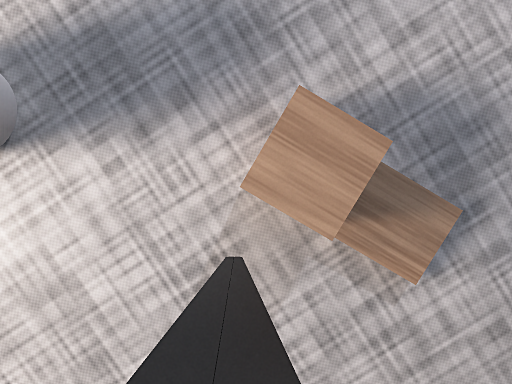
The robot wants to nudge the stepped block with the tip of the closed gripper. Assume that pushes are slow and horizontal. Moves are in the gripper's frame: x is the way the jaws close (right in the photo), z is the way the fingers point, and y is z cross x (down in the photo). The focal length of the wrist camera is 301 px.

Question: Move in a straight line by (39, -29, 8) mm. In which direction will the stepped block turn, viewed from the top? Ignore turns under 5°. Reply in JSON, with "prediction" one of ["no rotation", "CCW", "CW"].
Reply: {"prediction": "no rotation"}
